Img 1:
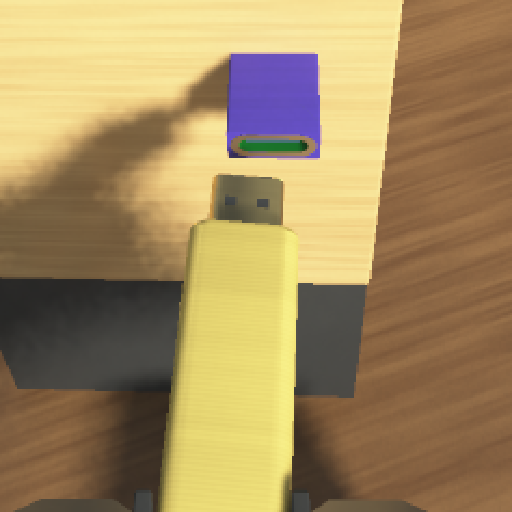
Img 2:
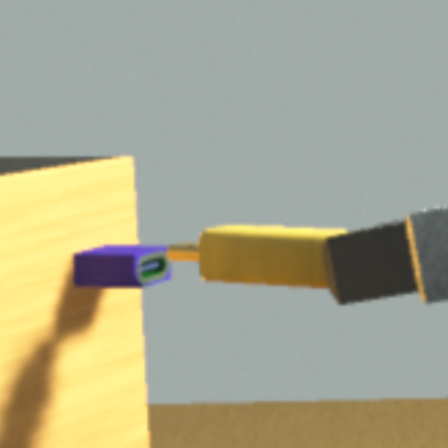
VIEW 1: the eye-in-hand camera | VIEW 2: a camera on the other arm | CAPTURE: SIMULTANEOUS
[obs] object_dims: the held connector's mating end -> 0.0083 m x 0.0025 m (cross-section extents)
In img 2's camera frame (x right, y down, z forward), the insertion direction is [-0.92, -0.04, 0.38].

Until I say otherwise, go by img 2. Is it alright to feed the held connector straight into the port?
No. Swing the held connector's rear end 2 degrees away from the viewer, pivoting on its tip. Roll it 2 degrees anticlockwise, as seen from its rear end. Shift the held connector 2.8 mm toward the bottom of the picture and 3.3 mm away from the viewer. Then push it straight in.
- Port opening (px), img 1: (273, 145)
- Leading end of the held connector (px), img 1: (248, 180)
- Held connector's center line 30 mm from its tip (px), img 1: (226, 479)
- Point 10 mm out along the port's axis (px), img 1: (273, 223)
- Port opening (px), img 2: (153, 267)
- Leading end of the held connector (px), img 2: (178, 250)
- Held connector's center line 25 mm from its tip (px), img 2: (317, 258)
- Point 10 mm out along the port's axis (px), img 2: (207, 268)
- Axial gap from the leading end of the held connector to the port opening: 6.5 mm
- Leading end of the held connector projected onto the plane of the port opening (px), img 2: (143, 249)
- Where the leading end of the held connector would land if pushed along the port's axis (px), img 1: (249, 130)

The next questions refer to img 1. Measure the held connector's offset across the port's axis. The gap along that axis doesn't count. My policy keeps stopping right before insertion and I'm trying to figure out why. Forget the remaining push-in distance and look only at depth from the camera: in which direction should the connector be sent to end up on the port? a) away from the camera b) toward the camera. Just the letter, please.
a

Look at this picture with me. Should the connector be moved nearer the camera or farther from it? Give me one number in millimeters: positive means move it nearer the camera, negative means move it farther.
-3.2 mm

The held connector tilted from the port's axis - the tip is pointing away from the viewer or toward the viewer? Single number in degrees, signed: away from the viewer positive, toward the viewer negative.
-1

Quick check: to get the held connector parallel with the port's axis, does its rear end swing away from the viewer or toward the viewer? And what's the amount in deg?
Toward, 1 degree
